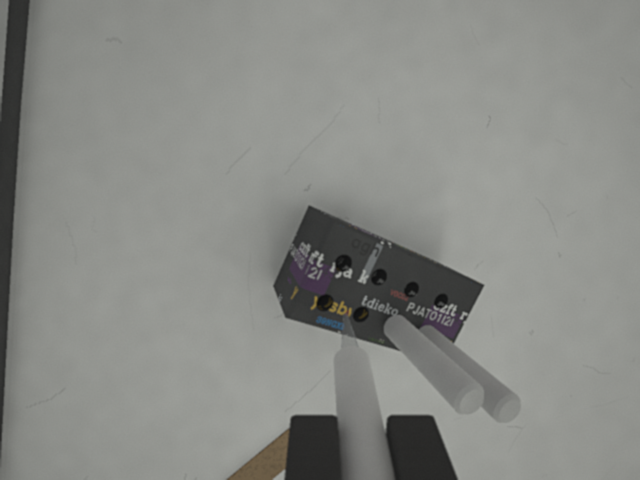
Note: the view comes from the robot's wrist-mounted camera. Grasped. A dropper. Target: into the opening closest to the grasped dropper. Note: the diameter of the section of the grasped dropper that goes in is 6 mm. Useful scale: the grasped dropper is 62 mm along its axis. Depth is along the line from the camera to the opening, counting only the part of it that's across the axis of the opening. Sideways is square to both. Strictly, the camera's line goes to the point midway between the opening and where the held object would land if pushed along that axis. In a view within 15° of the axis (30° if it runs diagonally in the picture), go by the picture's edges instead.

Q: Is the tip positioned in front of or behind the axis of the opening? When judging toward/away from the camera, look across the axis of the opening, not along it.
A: Behind
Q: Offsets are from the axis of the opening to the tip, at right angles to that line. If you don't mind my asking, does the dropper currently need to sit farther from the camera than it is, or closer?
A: closer
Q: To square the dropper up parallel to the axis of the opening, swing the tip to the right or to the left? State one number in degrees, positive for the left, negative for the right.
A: 17
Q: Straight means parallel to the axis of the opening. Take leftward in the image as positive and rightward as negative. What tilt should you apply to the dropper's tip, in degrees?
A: 17°
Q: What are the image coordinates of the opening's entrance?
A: (324, 302)
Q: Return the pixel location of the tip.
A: (345, 314)
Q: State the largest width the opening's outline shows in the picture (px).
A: 19 px
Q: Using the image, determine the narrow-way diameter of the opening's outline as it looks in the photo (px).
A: 16 px
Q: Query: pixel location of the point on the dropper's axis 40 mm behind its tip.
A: (359, 421)
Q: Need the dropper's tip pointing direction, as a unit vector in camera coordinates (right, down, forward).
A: [0.00, -0.35, 0.94]
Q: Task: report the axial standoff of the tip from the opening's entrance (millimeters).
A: 8.3 mm
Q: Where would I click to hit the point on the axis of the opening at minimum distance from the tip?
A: (332, 313)
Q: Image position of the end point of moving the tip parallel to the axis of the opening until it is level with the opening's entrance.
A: (336, 303)
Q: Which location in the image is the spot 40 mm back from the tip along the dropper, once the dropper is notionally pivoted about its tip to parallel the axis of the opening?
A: (412, 400)
